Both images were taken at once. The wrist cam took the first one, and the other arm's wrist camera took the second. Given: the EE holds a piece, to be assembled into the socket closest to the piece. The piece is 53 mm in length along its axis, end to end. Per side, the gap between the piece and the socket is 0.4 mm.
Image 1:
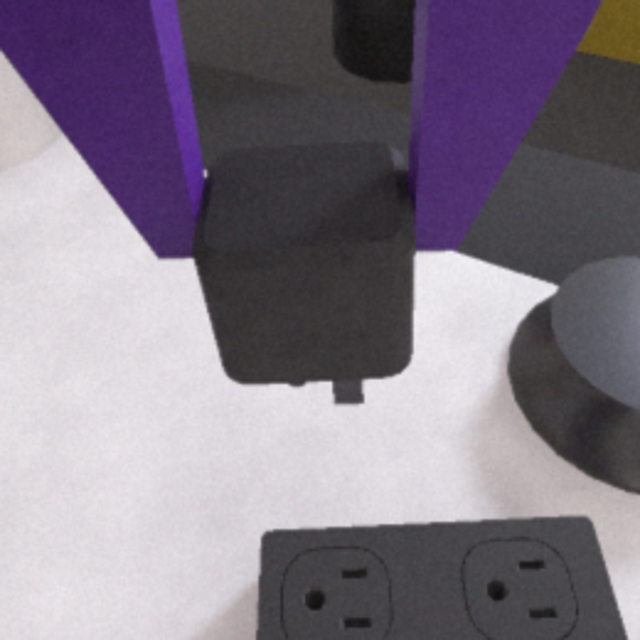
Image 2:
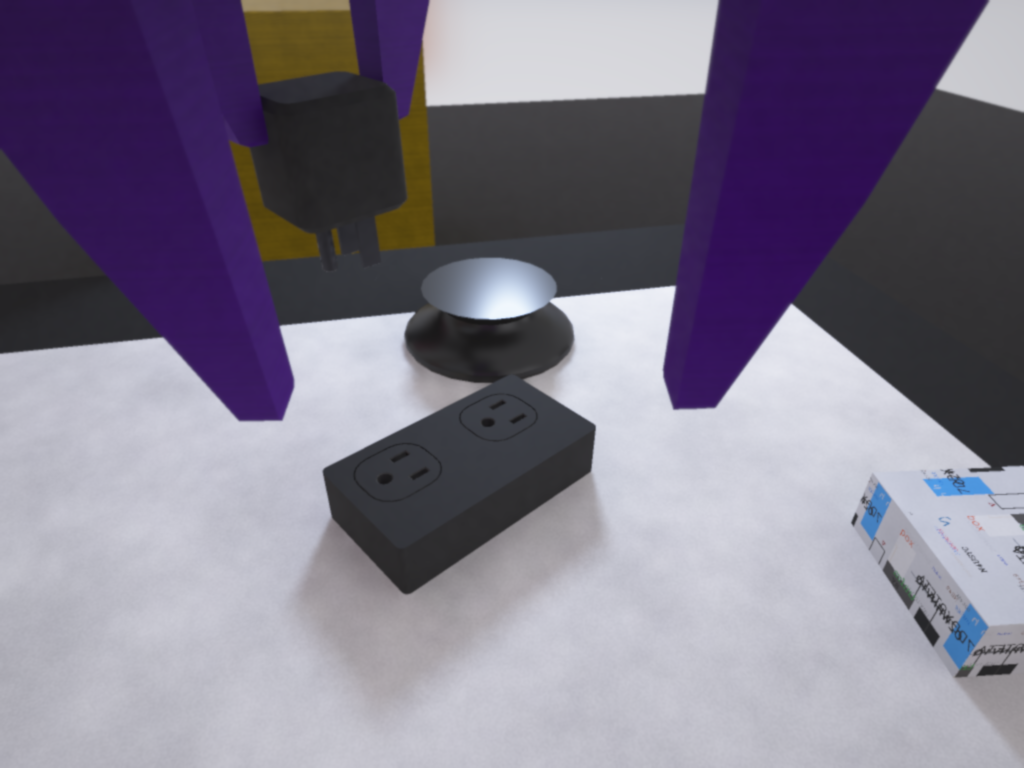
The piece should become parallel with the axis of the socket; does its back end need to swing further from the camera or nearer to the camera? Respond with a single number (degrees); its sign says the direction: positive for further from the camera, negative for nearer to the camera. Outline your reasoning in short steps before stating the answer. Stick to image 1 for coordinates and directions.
Tip at (324, 378)
50 mm back along its center line: (304, 204)
If it were straight, that would be at (315, 203)
The difference has a component of 0.0 px further from the camera
At about 3.81 px/mm, that's 0.0 / 3.81 = 0.0 mm
Its back end leans asin(0.0 / 50) = 0° that way
Answer: 0
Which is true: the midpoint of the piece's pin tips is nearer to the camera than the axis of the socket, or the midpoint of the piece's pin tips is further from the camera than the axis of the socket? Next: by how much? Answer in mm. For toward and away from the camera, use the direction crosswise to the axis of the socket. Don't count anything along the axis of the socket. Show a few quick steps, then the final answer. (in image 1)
Image 1: tip at (324, 378), socket at (336, 598)
Image 2: tip at (347, 263), socket at (398, 470)
Let g be the gap along the axis, d the offset away from image 1's camera, and s the offset to the right in image 1
s ≈ 0.1 mm
In image 1 it looks 42.2 mm out along the axis: 0.35 g + 0.94 d = 42.2
In image 2 it looks 67.2 mm out along the axis: 0.75 g + 0.57 d + 0.35 s = 67.2
Solving: g = 77.3 mm, d = 16.1 mm
Answer: Further, 16.1 mm
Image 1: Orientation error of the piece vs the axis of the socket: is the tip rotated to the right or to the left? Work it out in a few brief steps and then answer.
Tip at (324, 378)
50 mm back along its center line: (304, 204)
If it were straight, that would be at (315, 203)
The difference has a component of 10.4 px to the left
At about 5.87 px/mm, that's 10.4 / 5.87 = 1.8 mm
Its back end leans asin(1.8 / 50) = 2° that way, so its tip points to the right
Answer: Right
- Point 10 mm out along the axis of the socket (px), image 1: (335, 583)
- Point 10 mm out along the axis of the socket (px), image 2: (395, 450)
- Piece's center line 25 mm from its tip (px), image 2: (333, 186)
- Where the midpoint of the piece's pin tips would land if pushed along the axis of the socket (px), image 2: (373, 450)
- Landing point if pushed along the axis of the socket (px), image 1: (333, 540)
